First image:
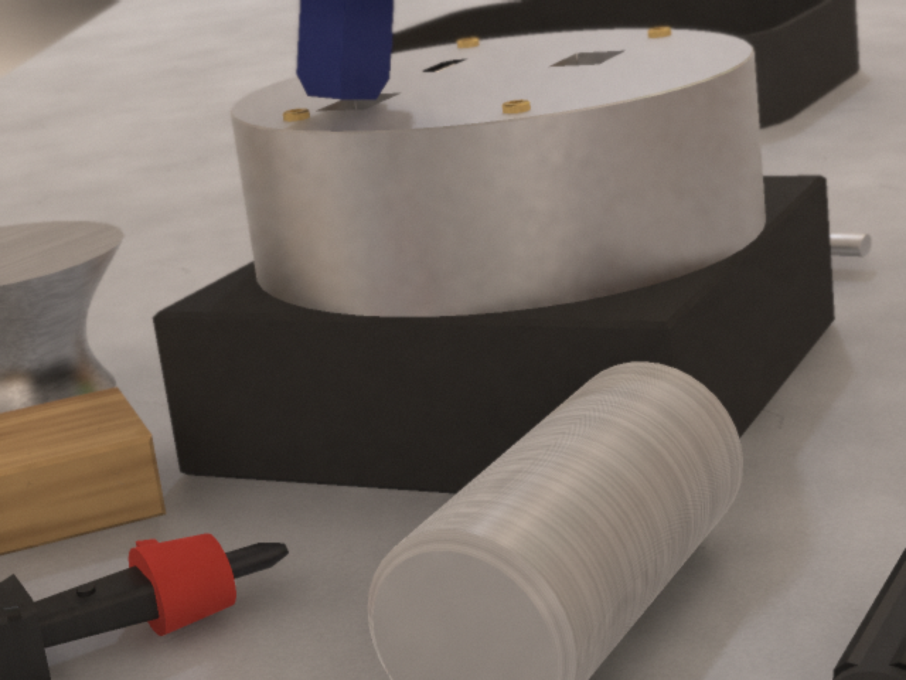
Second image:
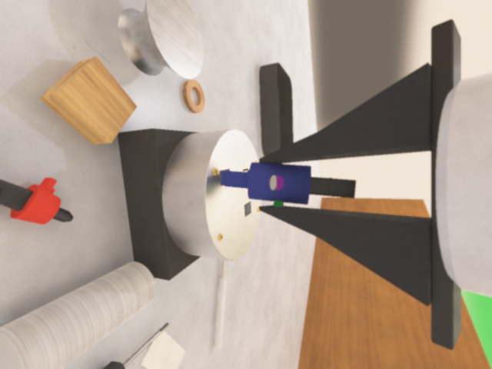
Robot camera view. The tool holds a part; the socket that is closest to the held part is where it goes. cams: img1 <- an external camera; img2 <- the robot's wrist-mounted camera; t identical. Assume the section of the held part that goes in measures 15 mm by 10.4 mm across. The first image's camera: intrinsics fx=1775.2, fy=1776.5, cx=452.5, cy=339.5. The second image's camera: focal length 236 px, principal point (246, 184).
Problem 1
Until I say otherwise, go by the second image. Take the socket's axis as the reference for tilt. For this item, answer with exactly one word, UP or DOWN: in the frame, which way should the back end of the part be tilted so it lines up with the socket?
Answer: UP
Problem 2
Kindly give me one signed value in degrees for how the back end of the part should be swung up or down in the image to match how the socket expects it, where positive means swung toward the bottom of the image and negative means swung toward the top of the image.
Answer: -5°
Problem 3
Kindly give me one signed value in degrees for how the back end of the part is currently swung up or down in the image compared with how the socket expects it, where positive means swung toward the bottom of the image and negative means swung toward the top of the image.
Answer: +5°
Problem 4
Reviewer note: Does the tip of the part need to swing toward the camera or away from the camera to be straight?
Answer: The tip needs to swing 12° away from the camera.
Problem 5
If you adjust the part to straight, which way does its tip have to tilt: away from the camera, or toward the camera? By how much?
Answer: Away from the camera, 12 degrees
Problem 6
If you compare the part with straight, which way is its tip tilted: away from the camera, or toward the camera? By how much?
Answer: Toward the camera, 12 degrees
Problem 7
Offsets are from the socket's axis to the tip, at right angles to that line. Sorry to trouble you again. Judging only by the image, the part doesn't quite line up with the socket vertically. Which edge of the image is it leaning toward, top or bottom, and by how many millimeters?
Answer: Bottom, 1 mm
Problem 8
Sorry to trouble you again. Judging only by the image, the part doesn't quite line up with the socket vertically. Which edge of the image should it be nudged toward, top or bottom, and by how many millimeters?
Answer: Top, 1 mm
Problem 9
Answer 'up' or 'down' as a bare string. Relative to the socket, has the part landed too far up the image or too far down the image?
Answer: down
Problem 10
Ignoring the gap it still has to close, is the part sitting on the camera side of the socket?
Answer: Yes
